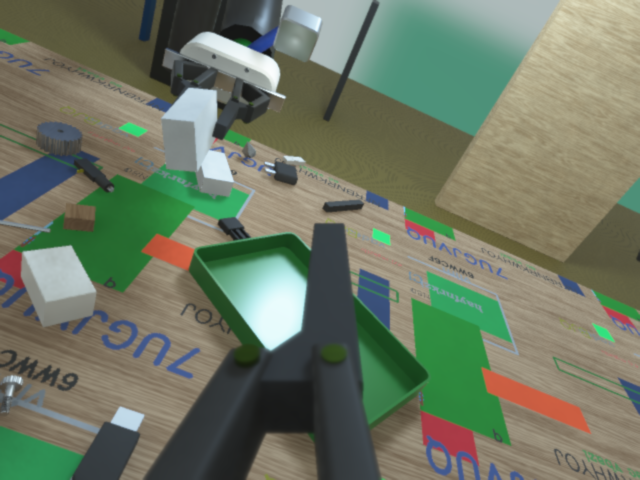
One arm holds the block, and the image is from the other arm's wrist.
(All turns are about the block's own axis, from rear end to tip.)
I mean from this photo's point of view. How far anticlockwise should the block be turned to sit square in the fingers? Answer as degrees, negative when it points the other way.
-16.6
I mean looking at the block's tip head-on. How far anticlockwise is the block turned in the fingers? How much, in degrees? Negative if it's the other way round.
16.6
